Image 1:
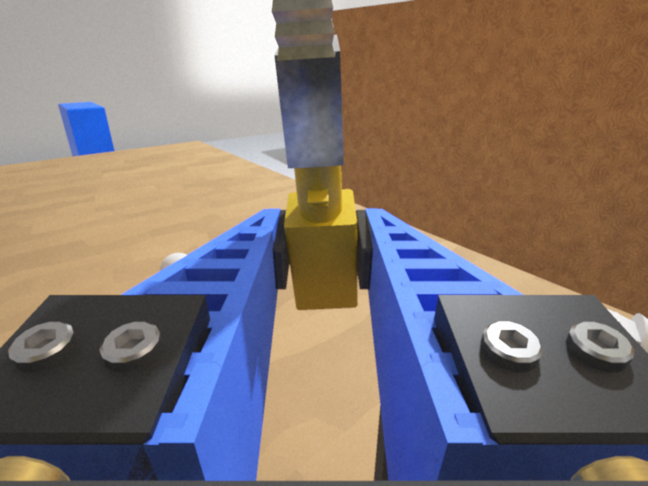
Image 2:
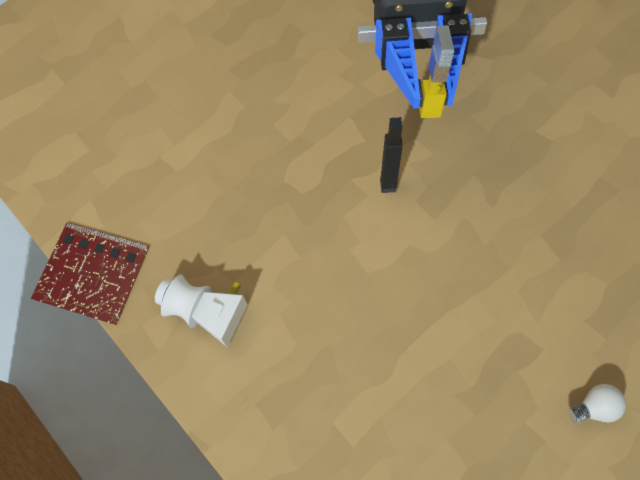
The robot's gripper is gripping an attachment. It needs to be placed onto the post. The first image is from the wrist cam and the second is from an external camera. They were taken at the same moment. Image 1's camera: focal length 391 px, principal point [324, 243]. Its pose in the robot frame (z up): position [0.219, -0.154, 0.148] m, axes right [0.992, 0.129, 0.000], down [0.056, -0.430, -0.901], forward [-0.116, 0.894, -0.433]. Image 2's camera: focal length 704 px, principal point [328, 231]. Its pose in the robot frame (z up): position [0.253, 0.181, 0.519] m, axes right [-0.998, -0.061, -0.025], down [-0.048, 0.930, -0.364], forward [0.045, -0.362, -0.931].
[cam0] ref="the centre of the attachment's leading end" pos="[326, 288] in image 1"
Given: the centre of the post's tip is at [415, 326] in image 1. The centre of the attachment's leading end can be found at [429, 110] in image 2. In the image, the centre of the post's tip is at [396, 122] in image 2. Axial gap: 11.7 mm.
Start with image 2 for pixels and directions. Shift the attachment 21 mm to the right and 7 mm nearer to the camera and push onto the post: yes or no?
No. That move goes the wrong way. Tilt the attachment's rear end 11 degrees nearer to the camera, pivoting on its lower end. Move the attachment 21 mm to the left and 7 mm nearer to the camera. Then push it straight on.
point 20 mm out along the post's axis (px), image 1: [423, 256]
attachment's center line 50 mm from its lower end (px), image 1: [309, 61]
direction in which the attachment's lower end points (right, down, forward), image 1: [0.06, 0.81, 0.59]
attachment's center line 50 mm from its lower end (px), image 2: [441, 56]
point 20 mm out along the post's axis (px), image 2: [398, 107]
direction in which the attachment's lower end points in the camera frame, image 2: [-0.02, 0.53, 0.85]
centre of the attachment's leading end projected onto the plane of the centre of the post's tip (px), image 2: [427, 119]
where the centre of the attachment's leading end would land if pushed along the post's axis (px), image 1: [326, 328]
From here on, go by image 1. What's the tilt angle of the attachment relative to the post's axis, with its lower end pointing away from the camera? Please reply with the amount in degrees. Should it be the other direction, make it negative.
11
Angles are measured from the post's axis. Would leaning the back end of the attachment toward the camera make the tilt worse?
Yes
